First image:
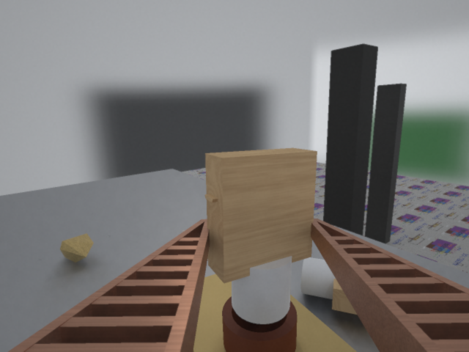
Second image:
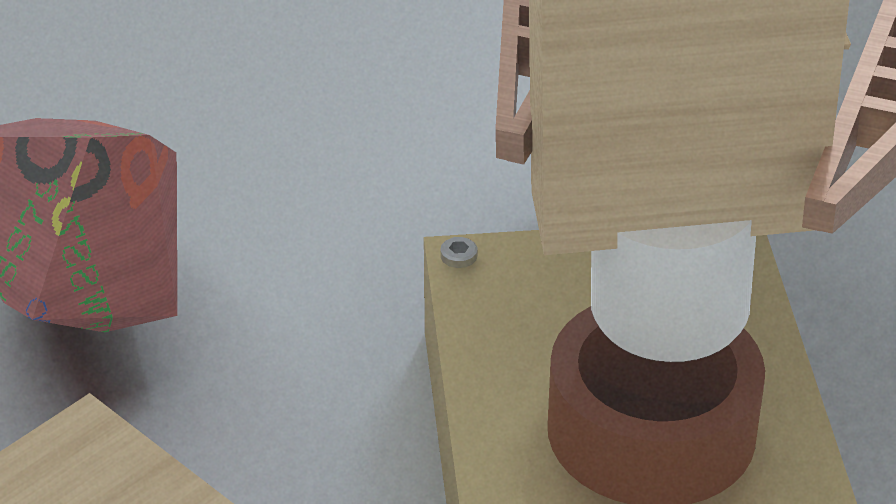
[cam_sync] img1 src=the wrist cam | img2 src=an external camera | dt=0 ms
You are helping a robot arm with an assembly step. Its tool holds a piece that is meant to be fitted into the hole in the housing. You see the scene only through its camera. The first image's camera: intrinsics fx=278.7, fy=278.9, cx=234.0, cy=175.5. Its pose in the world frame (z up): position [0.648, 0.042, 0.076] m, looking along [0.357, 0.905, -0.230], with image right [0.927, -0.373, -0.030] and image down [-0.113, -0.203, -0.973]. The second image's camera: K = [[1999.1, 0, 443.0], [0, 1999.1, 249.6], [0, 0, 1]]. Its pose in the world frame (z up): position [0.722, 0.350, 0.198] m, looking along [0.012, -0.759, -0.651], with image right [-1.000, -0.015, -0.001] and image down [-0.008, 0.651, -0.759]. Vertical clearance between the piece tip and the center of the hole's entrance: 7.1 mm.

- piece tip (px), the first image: (260, 304)
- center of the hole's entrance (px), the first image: (259, 311)
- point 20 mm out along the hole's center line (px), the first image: (258, 269)
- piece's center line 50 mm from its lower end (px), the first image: (262, 184)
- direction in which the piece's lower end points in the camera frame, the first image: [0.00, 0.98, 0.20]
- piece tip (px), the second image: (669, 308)
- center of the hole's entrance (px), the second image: (657, 364)
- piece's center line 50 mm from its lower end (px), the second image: (683, 32)
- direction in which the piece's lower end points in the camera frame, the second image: [0.04, 0.75, 0.67]
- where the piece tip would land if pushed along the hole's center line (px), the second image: (666, 343)
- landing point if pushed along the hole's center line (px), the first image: (260, 319)
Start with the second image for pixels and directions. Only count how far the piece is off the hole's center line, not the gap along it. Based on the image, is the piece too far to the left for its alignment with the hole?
No
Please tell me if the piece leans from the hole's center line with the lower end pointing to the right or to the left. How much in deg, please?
right, 2°
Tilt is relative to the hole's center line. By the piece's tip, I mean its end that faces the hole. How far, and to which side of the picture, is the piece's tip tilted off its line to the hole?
2° to the right
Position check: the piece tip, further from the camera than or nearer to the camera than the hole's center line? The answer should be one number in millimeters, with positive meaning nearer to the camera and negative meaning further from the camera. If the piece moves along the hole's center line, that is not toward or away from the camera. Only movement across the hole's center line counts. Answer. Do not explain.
-5
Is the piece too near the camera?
No
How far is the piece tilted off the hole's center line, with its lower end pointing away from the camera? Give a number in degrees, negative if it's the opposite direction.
1
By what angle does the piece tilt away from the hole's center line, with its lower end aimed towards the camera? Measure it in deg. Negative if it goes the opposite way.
-1
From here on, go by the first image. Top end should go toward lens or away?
toward
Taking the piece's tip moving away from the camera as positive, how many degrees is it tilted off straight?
-2°
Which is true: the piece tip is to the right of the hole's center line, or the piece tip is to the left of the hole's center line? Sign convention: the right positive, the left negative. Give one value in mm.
1
